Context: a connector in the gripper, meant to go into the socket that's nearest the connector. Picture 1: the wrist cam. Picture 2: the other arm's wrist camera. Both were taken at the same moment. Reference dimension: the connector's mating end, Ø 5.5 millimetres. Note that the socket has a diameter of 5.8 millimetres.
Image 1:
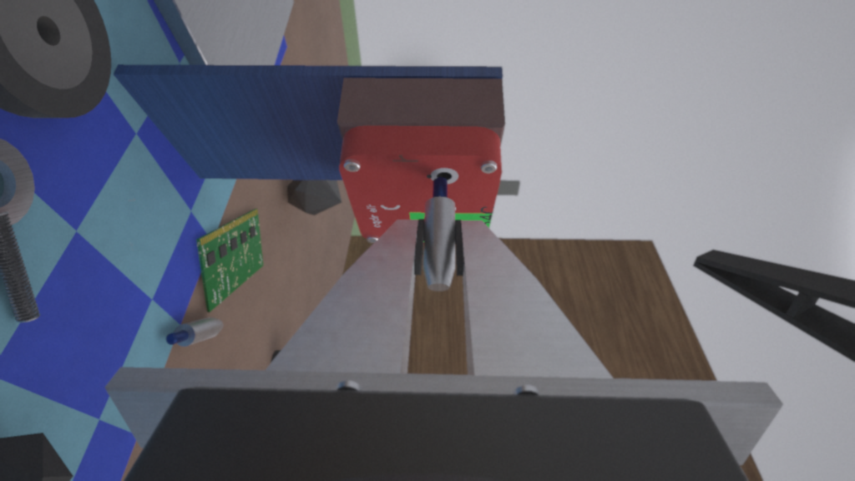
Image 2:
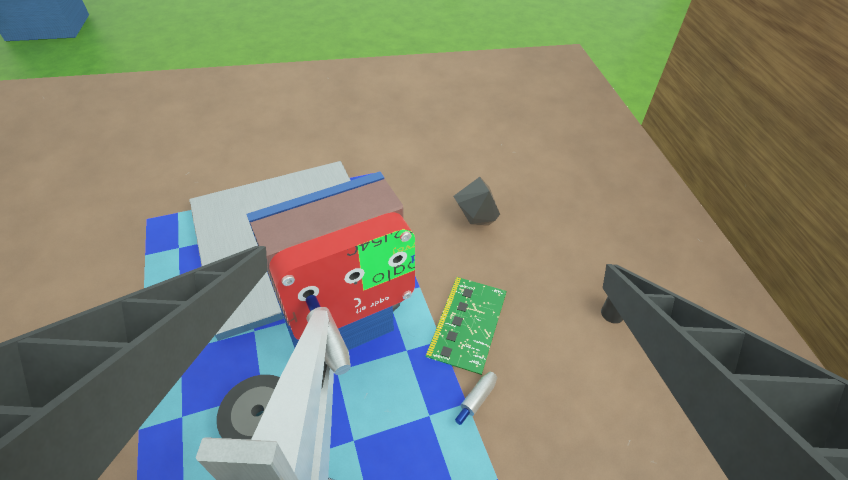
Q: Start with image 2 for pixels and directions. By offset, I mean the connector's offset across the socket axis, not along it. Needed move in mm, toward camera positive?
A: 1.5 mm
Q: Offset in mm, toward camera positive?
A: -1.5 mm
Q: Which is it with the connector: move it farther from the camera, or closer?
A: Move it closer to the camera, 1.5 mm.
